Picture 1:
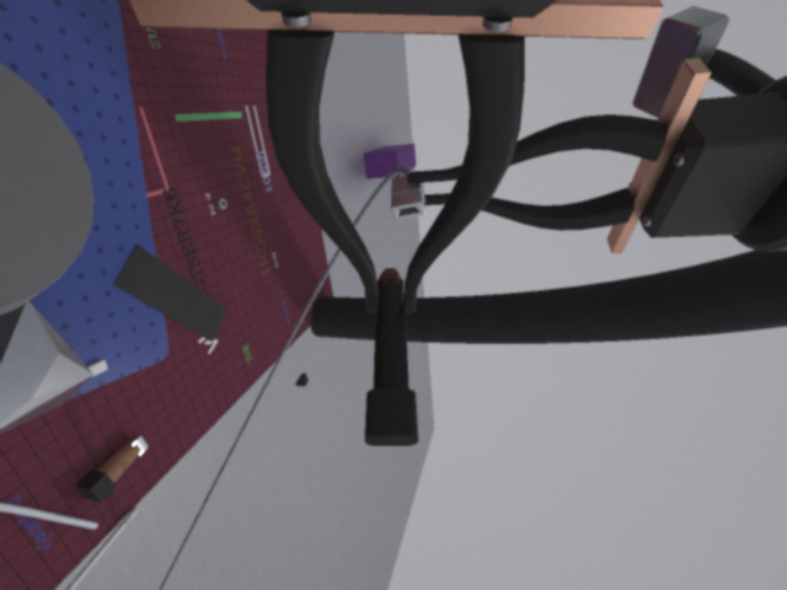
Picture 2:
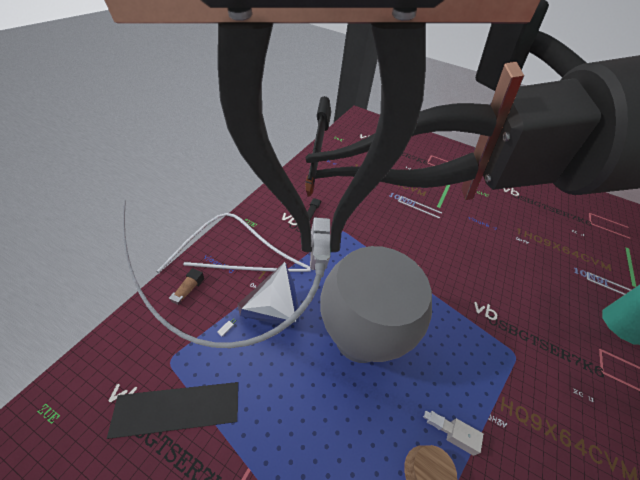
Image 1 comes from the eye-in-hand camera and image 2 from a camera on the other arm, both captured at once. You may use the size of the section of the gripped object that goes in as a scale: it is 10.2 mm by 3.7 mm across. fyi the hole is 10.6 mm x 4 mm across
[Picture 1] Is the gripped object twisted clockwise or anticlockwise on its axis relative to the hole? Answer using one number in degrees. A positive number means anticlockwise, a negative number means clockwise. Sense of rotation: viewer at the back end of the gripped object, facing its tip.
-16

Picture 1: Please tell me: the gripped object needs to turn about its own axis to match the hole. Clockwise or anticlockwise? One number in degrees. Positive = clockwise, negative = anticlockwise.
-16

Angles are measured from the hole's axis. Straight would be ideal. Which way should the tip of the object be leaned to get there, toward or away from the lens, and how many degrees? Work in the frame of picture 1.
Toward the lens, 8°

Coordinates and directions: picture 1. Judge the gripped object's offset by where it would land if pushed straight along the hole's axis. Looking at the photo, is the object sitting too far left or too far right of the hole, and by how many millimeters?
Too far left, 8.0 mm

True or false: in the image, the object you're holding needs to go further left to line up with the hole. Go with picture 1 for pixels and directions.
False

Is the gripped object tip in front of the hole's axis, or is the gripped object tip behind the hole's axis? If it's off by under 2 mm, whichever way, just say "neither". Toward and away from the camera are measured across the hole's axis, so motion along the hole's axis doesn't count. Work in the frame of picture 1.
behind

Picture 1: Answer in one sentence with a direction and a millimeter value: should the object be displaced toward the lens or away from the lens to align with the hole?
It should be displaced 8.5 mm toward the lens.

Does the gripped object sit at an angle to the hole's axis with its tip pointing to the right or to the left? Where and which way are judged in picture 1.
left

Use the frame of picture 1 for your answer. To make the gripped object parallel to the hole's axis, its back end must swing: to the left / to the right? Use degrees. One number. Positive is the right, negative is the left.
-2

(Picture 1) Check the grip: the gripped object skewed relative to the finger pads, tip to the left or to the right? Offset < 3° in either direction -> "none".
none
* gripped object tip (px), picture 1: (390, 269)
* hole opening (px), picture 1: (408, 211)
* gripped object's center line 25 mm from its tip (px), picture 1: (390, 310)
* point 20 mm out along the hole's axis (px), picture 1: (408, 241)
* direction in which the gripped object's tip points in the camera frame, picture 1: [-0.01, -0.71, 0.70]
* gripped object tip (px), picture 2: (308, 193)
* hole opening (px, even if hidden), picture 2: (320, 225)
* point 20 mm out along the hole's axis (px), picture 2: (320, 196)
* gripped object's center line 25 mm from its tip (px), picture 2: (314, 162)
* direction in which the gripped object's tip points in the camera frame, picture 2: [-0.14, 0.87, -0.47]
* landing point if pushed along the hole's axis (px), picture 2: (307, 234)
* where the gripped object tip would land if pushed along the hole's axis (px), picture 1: (391, 224)

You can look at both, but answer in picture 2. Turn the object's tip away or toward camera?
toward

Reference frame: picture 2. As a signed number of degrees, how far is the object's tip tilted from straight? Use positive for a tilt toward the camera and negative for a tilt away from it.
-3°
